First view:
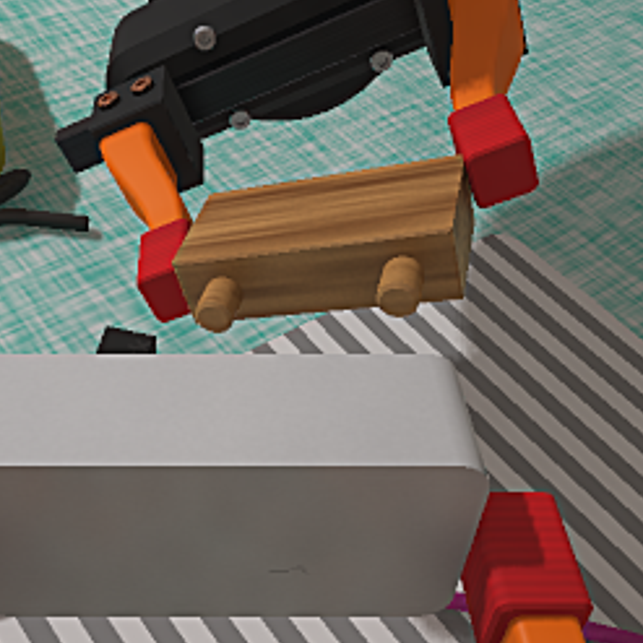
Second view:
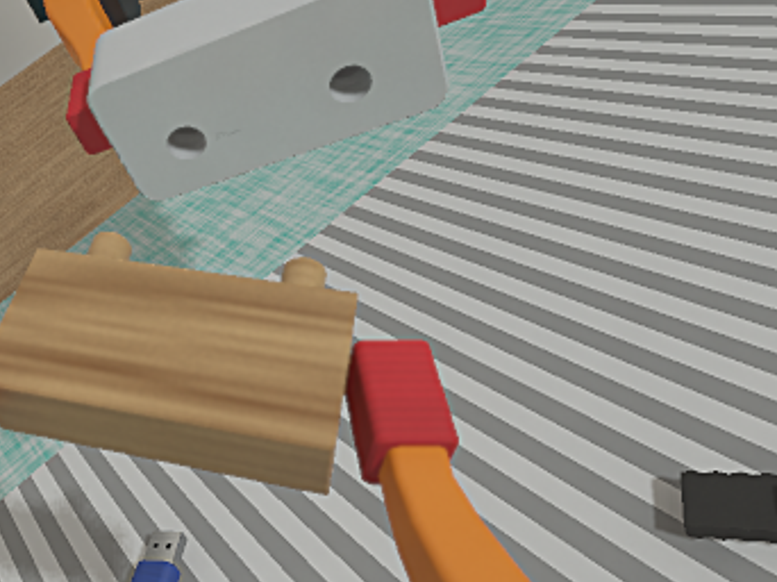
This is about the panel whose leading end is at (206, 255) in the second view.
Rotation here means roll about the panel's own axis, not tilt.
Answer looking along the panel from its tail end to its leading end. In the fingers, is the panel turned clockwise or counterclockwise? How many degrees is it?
counterclockwise, 6 degrees
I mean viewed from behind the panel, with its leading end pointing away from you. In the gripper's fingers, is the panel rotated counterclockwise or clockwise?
counterclockwise
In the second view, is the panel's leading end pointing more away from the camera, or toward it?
away
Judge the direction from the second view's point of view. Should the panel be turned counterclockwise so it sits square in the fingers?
no
